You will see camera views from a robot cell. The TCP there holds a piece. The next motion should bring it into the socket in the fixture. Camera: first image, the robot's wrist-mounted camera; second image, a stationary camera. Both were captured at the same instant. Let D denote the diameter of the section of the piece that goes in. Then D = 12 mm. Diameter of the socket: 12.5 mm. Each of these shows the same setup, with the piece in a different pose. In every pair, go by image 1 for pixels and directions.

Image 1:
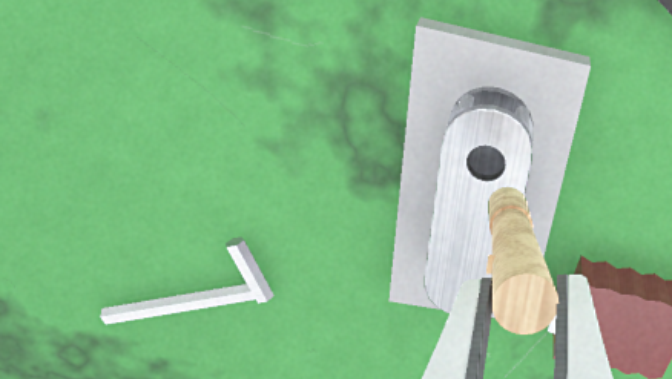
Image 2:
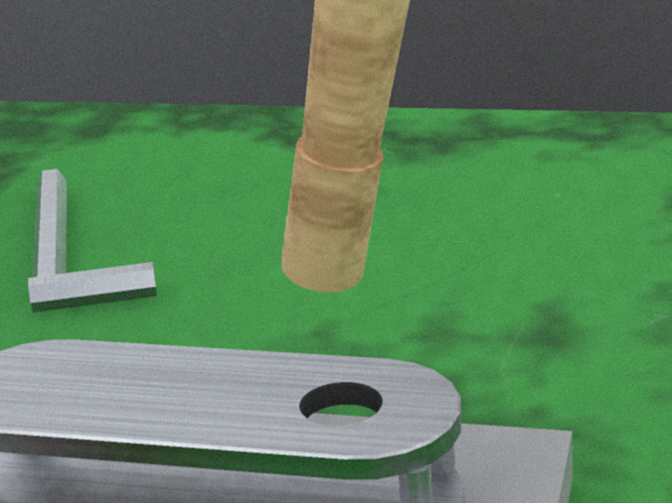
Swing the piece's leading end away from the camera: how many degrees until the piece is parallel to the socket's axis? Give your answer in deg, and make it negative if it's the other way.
-12.4
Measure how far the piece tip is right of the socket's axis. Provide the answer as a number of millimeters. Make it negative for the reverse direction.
8.3
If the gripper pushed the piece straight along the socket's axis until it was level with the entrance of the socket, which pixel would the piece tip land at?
(510, 165)

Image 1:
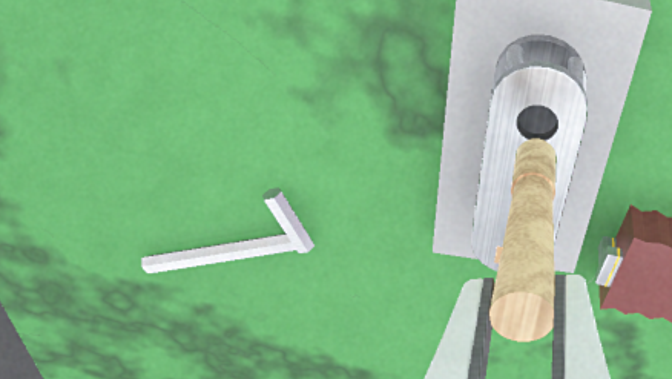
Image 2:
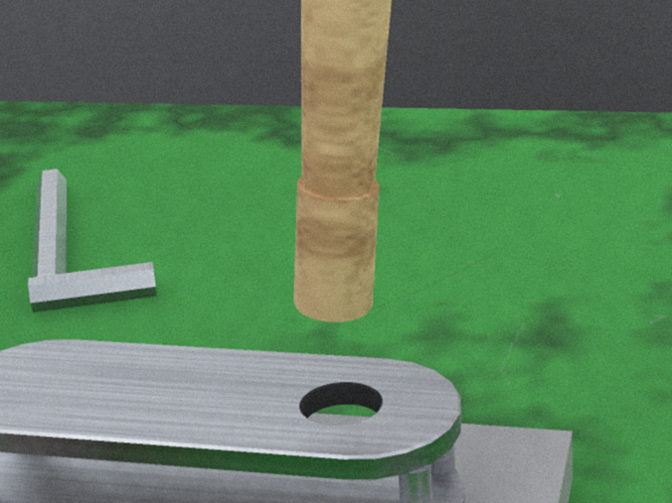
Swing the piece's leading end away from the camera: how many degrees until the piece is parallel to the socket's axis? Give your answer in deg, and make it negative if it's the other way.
-6.1
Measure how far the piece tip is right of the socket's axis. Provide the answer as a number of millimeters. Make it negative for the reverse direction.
0.0
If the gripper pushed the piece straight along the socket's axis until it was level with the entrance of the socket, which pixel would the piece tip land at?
(537, 123)
